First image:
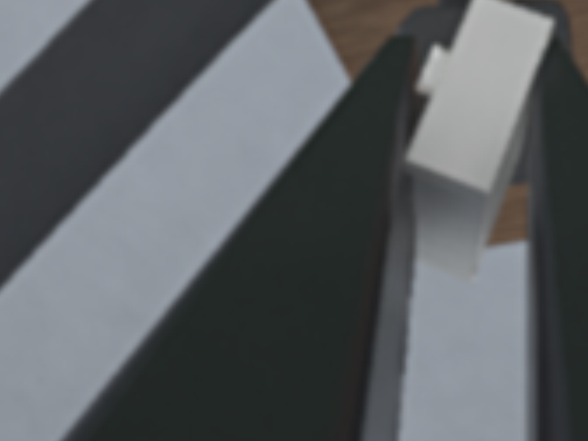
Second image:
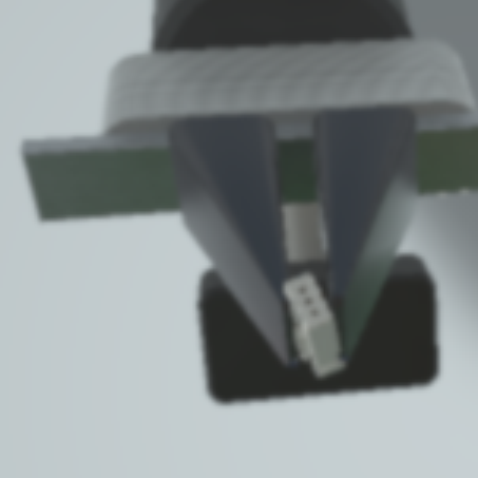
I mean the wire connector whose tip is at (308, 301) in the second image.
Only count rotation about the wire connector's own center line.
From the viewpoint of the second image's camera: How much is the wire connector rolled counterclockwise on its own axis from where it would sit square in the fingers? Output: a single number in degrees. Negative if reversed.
+19
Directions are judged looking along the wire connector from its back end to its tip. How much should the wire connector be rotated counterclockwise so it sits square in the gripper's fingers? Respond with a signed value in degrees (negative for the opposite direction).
+19
